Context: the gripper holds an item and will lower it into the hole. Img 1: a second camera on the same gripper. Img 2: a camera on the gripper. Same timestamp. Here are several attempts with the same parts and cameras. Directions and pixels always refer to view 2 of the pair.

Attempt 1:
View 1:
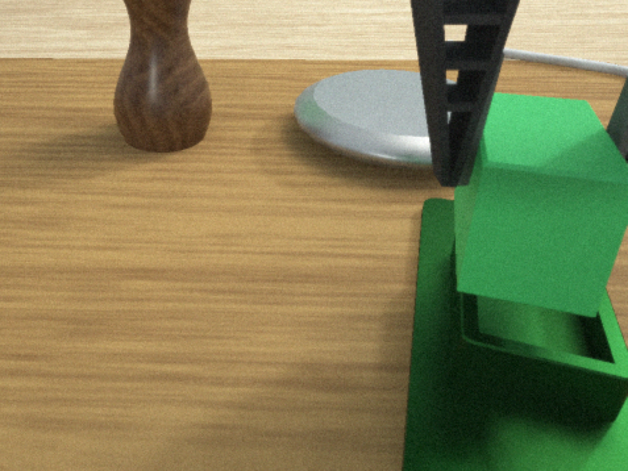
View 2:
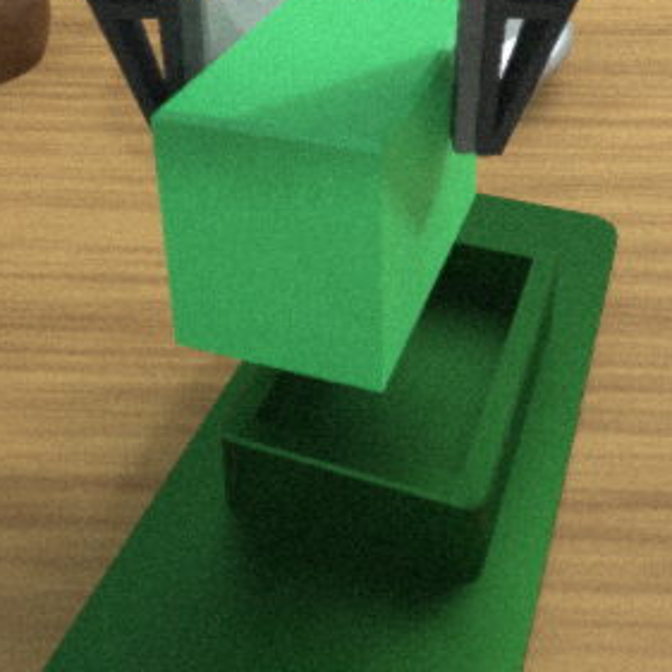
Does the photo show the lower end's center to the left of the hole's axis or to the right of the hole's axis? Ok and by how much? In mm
8.0 mm left
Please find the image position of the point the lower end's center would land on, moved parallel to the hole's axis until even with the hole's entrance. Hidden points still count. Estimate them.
(341,340)

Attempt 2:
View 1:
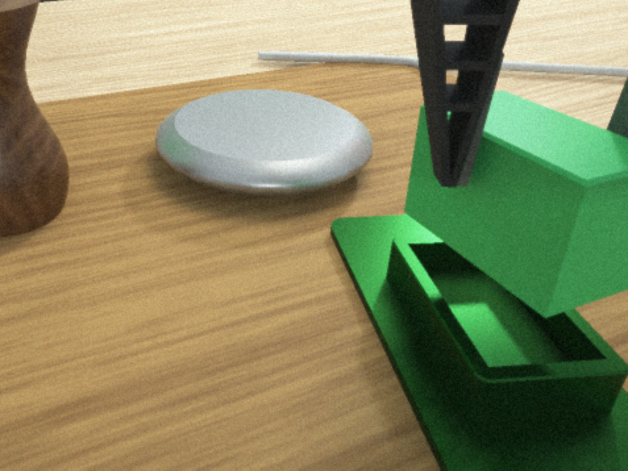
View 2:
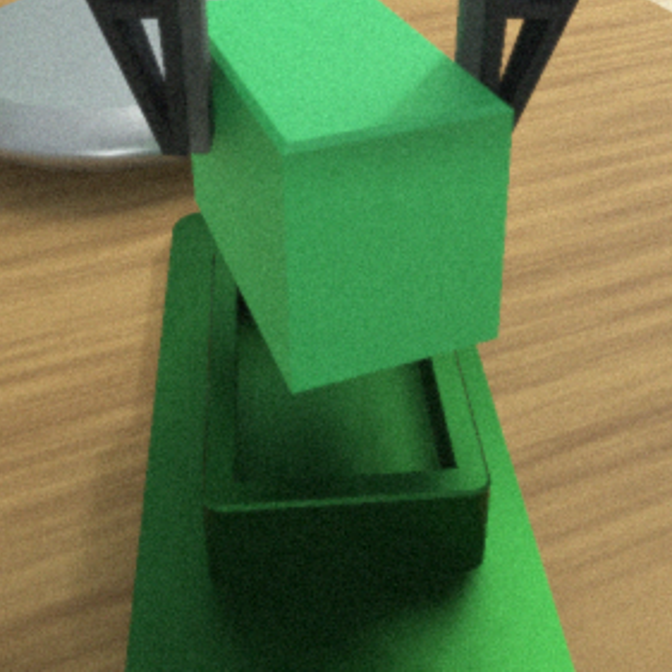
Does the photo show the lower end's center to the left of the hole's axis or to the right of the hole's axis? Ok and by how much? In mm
0.1 mm left
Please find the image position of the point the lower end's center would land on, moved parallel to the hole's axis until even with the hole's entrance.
(331,349)

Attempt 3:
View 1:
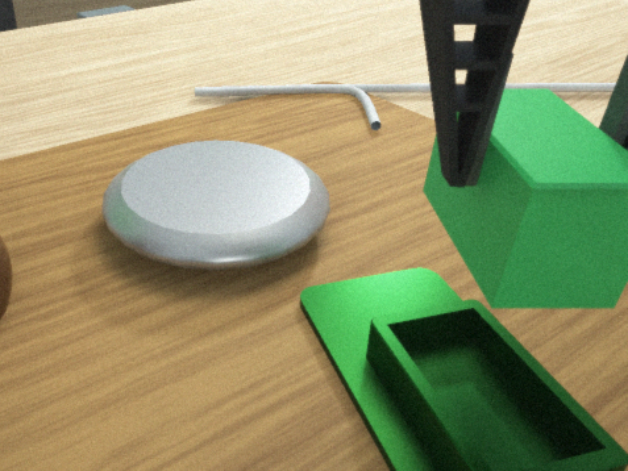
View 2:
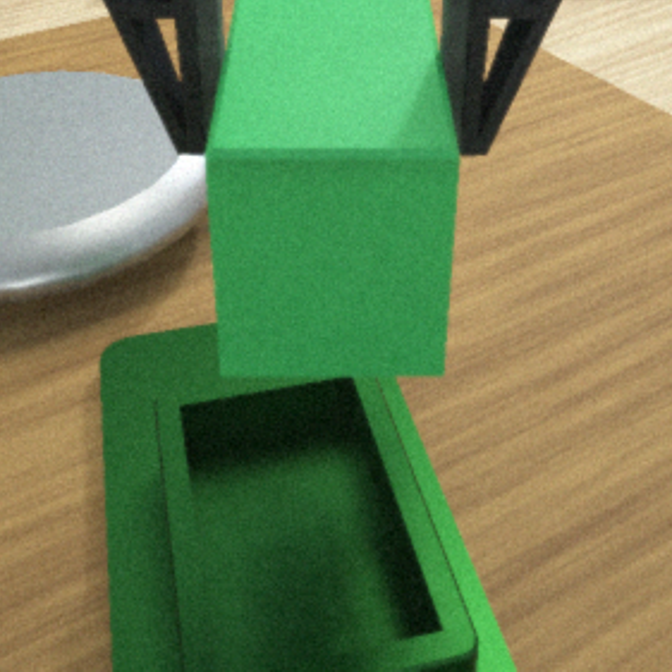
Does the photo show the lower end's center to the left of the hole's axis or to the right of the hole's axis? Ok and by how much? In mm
5.5 mm right
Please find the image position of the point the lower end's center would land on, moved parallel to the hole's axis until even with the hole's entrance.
(336,425)
